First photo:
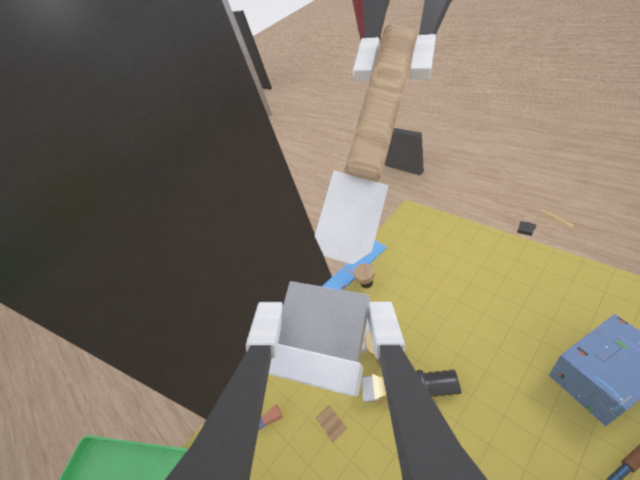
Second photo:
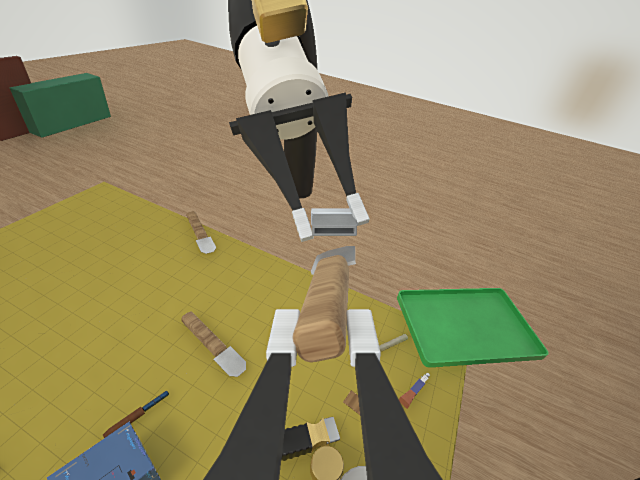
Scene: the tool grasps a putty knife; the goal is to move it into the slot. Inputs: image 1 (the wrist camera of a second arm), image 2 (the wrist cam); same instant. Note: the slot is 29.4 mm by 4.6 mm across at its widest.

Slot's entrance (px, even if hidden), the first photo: (330, 290)
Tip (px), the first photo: (338, 260)
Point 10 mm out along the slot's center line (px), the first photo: (335, 268)
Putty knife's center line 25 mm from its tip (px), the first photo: (352, 209)
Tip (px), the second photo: (336, 249)
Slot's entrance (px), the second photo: (334, 230)
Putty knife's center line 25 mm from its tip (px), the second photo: (334, 259)
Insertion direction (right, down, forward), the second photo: [0.01, -0.39, 0.92]
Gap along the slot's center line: 16 mm
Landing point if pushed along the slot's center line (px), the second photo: (335, 240)
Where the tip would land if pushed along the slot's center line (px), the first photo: (330, 294)
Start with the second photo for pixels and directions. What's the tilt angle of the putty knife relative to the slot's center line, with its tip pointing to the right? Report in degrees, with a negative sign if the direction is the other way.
4
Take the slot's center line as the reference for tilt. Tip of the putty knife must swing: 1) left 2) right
1
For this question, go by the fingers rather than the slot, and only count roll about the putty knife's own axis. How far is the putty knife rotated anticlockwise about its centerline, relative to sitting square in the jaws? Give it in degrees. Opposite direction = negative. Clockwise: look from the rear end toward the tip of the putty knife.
16
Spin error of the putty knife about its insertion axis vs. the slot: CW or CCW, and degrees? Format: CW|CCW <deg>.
CCW 17
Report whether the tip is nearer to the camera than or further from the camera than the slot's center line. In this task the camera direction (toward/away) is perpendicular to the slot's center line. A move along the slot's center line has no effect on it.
Further
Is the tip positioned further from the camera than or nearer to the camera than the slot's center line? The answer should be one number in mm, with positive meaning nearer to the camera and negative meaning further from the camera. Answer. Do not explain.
-8
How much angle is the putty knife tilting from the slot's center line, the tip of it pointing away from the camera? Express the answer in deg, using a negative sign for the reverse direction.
10
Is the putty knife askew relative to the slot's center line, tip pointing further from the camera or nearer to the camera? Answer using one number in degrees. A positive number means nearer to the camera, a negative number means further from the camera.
-10
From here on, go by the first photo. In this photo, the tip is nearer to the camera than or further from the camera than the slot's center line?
Further
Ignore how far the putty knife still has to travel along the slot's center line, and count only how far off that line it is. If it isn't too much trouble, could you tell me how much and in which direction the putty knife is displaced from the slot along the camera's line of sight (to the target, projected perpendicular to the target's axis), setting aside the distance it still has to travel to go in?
8 mm away from the camera
